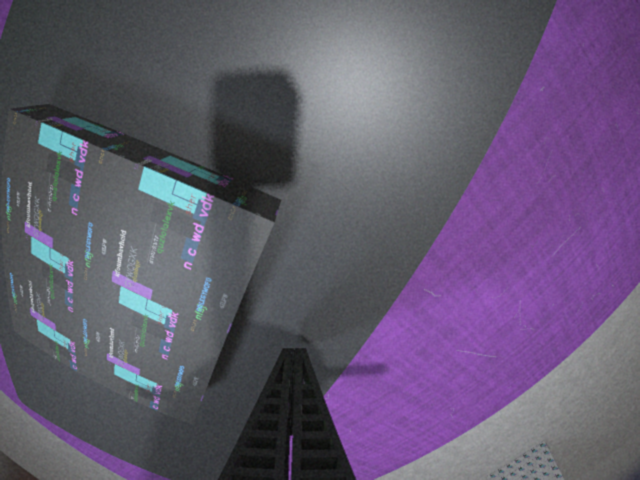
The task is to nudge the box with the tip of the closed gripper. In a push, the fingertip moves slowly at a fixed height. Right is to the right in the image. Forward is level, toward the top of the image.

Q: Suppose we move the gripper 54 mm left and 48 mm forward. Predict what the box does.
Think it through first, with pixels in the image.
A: The push goes from [294, 357] to [166, 270].
In the image, it goes mostly left.
The center of mass is at [106, 281].
The push's line passes above the center of mass.
Pushing left, above the center of mass, turns it counterclockwise.
Answer: It slides, and turns counterclockwise by about 15° (seen from above).
